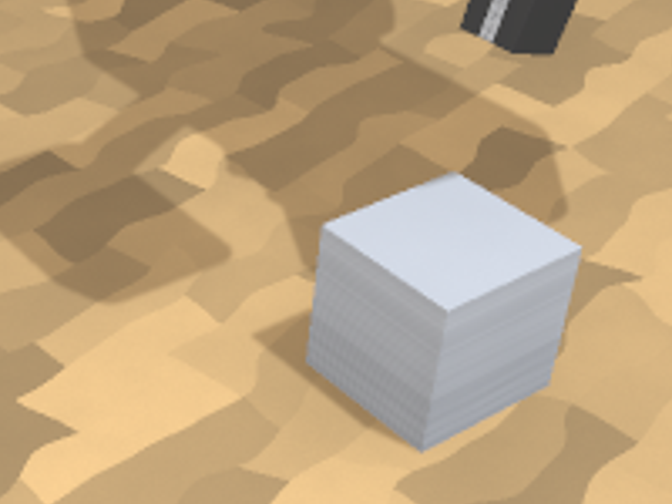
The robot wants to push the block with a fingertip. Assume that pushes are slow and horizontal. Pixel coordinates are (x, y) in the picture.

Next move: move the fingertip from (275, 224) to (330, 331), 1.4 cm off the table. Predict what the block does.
It slides, and turns counterclockwise by about 15° (seen from above).
